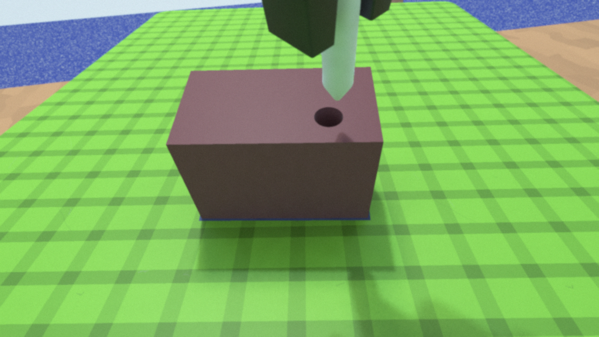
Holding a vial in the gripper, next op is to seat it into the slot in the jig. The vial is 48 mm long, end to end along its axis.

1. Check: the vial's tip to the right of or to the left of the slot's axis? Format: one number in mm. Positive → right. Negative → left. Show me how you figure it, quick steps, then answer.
Tip at [337, 97], slot at [328, 116]
Gap along the axis ≈ 8.9 mm
Pushed straight in, it lands at [336, 120]
Its miss has a component of 7.7 px right
Scale that way ≈ 3.32 px/mm
Offset = 7.7 / 3.32 = 2.3 mm
So: 2.3
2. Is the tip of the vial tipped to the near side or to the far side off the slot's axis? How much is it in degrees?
13° to the far side
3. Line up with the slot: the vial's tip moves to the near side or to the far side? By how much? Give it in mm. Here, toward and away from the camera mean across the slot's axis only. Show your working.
Tip at [337, 97], slot at [328, 116]
Gap along the axis ≈ 8.9 mm
Pushed straight in, it lands at [336, 120]
Its miss has a component of 3.6 px to the near side
Scale that way ≈ 2.3 px/mm
Offset = 3.6 / 2.3 = 1.6 mm
So: 1.6 mm to the far side
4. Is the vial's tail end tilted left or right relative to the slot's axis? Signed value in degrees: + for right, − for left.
-1
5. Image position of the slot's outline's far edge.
[329, 107]
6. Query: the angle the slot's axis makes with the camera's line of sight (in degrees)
47
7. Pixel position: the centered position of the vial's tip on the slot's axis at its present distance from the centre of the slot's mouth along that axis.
[329, 93]
